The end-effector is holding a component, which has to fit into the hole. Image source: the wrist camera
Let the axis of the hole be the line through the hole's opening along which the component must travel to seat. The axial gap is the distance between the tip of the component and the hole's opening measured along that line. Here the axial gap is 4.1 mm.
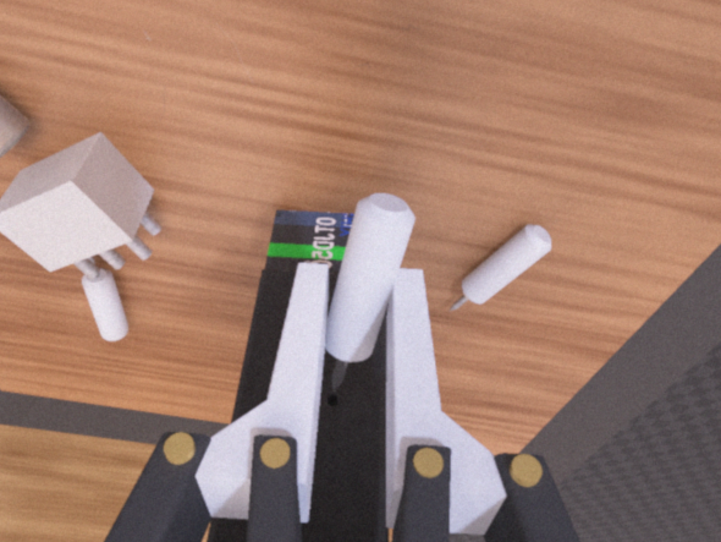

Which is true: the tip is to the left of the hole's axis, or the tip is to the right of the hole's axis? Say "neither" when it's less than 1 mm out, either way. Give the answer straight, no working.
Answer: neither
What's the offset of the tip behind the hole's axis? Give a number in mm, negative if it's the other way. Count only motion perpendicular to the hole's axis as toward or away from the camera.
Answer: 0.1
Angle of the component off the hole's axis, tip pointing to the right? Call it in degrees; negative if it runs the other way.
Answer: -11
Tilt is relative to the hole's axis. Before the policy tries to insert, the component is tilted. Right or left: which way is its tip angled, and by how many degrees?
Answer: Left, 11 degrees
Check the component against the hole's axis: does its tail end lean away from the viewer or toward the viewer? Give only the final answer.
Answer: away
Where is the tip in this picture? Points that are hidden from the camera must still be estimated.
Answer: (333, 391)
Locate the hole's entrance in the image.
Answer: (333, 400)
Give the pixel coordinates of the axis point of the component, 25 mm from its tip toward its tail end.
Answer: (357, 308)
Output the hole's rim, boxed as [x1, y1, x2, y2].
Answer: [326, 394, 339, 405]
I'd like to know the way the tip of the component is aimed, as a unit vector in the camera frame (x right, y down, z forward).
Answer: [-0.21, 0.82, 0.52]
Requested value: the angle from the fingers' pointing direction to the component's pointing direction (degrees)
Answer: 105°
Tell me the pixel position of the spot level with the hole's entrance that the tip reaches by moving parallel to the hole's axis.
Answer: (333, 399)
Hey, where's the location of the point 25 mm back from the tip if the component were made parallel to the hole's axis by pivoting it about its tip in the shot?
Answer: (335, 327)
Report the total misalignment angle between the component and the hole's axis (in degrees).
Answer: 18°
